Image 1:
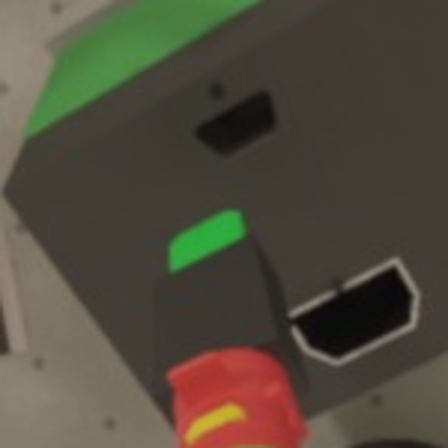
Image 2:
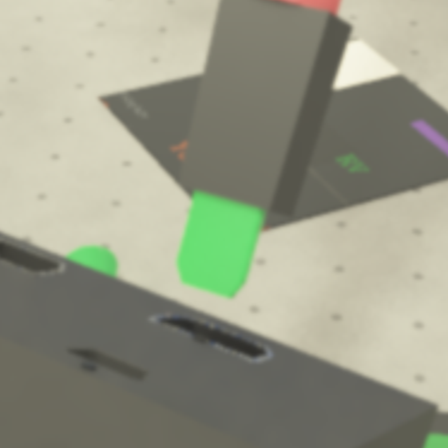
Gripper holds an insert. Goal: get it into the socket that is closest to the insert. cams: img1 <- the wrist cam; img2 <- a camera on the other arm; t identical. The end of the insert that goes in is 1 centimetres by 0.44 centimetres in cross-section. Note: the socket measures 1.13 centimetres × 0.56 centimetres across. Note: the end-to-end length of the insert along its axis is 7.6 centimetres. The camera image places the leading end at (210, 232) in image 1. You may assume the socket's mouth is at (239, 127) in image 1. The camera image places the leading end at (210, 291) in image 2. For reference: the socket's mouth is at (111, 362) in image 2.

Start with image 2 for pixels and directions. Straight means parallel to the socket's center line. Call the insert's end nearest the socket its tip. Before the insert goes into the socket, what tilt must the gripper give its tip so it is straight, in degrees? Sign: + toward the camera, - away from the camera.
-8.0°
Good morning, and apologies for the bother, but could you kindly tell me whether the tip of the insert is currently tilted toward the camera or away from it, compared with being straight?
Toward
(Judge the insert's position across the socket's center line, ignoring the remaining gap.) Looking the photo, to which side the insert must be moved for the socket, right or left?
Left
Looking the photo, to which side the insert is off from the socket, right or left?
Right
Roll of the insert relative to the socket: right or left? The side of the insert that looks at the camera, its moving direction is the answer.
Left
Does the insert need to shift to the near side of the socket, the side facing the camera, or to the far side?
near
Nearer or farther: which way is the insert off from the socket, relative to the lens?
Farther
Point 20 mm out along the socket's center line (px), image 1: (233, 186)
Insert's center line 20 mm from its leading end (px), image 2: (252, 137)
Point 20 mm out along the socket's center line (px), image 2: (151, 212)
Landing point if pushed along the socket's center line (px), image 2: (185, 377)
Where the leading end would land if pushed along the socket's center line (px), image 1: (215, 196)
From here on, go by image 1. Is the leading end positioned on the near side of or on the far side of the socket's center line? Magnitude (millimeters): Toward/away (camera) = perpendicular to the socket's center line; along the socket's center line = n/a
10 mm to the far side
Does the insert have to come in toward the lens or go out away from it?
in
